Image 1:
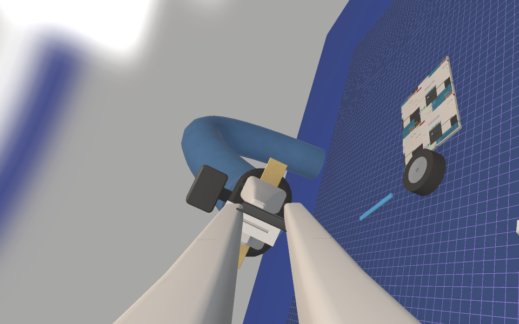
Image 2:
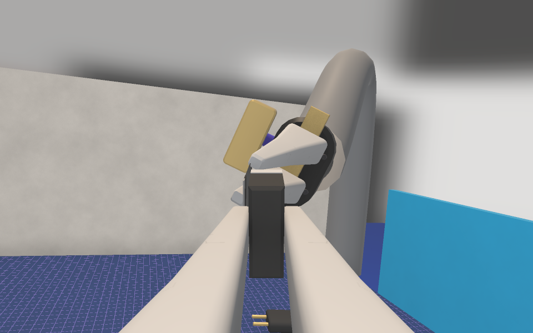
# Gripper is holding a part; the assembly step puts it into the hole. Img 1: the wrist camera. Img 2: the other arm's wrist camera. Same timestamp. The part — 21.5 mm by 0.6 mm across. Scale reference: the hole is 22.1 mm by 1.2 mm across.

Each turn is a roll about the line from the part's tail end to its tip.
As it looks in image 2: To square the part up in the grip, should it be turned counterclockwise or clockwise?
clockwise
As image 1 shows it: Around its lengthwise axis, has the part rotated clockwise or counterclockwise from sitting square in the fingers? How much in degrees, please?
25 degrees clockwise
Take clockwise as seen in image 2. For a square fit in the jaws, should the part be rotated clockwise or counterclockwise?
clockwise
